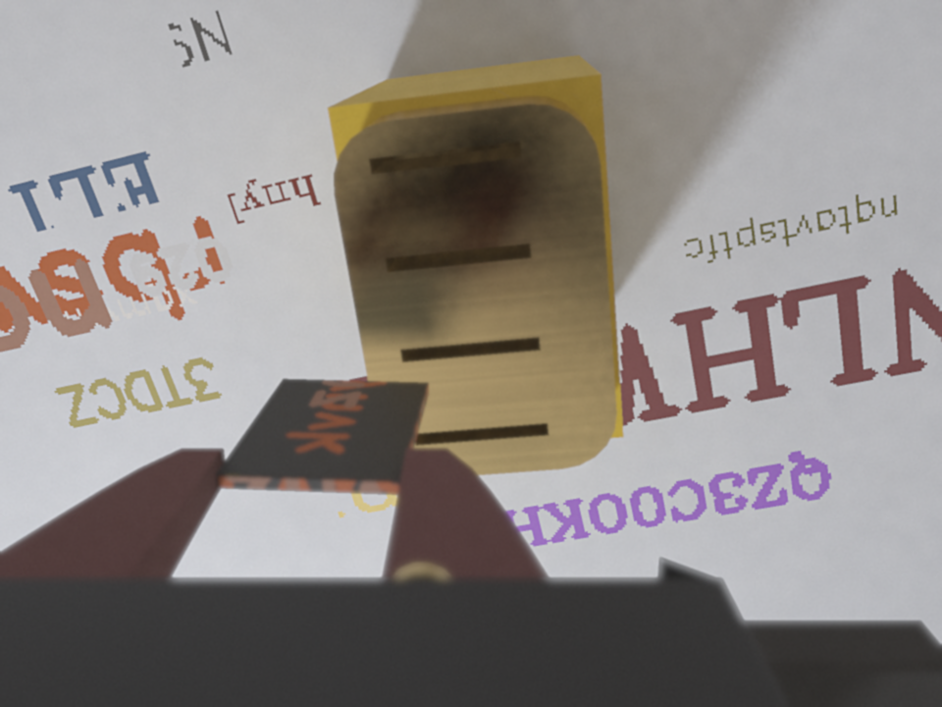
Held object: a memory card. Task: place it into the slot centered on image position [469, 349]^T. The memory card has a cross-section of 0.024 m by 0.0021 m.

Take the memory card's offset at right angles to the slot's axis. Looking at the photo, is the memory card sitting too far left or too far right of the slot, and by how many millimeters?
Too far left, 16.5 mm
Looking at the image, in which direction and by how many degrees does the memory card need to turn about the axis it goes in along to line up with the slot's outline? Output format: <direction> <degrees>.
counterclockwise 7
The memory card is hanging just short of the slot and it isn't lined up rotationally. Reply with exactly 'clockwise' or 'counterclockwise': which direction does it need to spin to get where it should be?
counterclockwise
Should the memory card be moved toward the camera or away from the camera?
toward the camera
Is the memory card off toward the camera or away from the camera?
away from the camera
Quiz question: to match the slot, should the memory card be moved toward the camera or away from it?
Toward it
